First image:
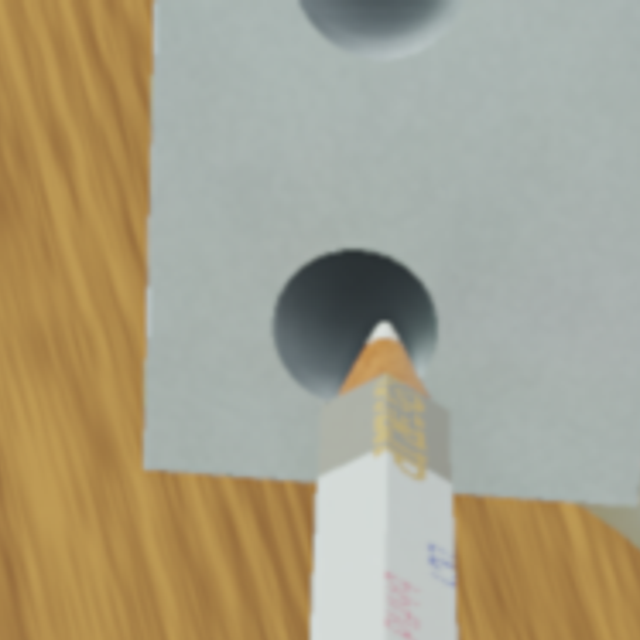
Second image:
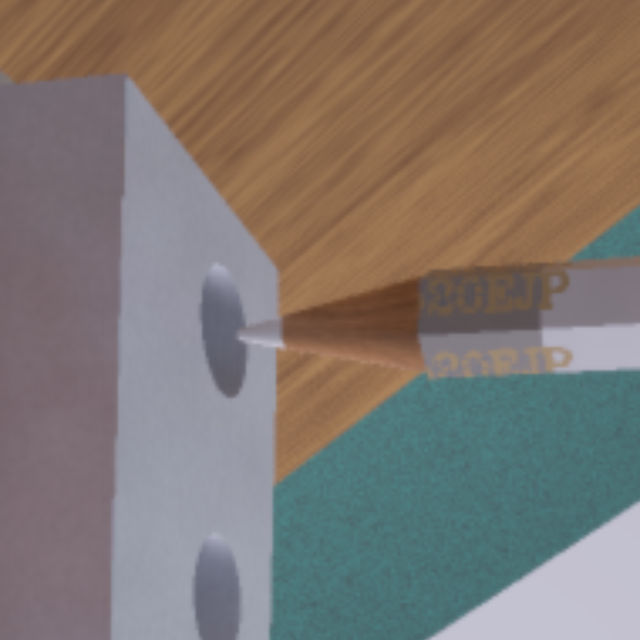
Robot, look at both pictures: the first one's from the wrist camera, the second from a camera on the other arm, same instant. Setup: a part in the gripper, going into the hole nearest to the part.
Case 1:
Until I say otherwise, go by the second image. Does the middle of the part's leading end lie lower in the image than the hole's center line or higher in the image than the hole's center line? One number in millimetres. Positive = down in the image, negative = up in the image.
0.2
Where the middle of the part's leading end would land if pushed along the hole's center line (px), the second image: [216, 336]
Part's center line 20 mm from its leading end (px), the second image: [469, 322]
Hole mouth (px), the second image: [225, 332]
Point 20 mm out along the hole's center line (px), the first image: [352, 464]
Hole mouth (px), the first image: [355, 329]
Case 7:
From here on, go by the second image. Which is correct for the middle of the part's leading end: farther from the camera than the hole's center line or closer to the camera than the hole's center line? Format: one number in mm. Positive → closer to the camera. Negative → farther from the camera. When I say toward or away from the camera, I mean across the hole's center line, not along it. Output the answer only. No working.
2.1
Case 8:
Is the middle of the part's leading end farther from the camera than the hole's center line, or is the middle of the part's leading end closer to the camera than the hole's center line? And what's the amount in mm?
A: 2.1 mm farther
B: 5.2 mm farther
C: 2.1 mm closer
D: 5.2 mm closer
C
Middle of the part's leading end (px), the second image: [239, 334]
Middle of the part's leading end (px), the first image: [384, 329]
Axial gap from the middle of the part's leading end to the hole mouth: 2.0 mm
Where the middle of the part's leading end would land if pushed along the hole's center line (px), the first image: [384, 317]
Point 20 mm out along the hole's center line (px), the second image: [449, 320]
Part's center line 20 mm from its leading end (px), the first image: [383, 466]
